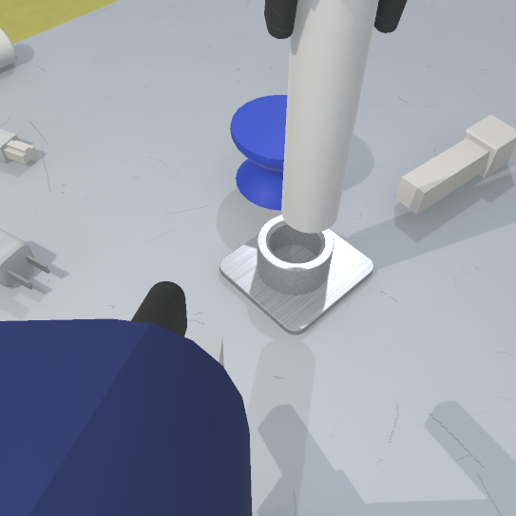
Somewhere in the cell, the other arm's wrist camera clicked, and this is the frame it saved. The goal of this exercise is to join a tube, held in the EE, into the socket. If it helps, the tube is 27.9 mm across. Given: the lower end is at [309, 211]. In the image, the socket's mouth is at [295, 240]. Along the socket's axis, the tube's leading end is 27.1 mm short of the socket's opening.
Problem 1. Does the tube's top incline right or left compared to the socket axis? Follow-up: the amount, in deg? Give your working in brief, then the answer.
Lower end at [309, 211]
50 mm back along its center line: [319, 129]
If it were straight, that would be at [320, 125]
The difference has a component of 0.4 px left
At about 2.43 px/mm, that's 0.4 / 2.43 = 0.2 mm
Its top leans asin(0.2 / 50) = 0° that way
Answer: 0°
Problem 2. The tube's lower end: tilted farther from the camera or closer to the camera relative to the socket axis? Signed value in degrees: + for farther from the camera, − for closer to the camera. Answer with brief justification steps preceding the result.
If it were straight, the tube would be seen about 45° from end-on
It's seen about 42° from end-on
Its top leans 45 - 42 = 3° closer to the camera, so its lower end points farther from the camera
Answer: 3
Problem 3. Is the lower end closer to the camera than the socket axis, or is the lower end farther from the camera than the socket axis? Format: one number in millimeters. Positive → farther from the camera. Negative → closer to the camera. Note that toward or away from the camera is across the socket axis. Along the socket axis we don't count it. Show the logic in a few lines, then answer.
Lower end at [309, 211], socket at [295, 240]
Gap along the axis ≈ 27.1 mm
Pushed straight in, it lands at [305, 247]
Its miss has a component of 5.8 px closer to the camera
Scale that way ≈ 1.4 px/mm
Offset = 5.8 / 1.4 = 4.1 mm
Answer: -4.1
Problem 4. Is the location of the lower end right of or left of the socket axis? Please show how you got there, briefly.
Lower end at [309, 211], socket at [295, 240]
Gap along the axis ≈ 27.1 mm
Pushed straight in, it lands at [305, 247]
Its miss has a component of 10.2 px right
Scale that way ≈ 1.86 px/mm
Offset = 10.2 / 1.86 = 5.5 mm
Answer: right
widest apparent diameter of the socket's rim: 53 px
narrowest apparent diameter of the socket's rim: 39 px
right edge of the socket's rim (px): [321, 243]
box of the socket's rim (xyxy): [269, 221, 321, 260]
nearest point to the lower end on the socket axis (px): [299, 204]
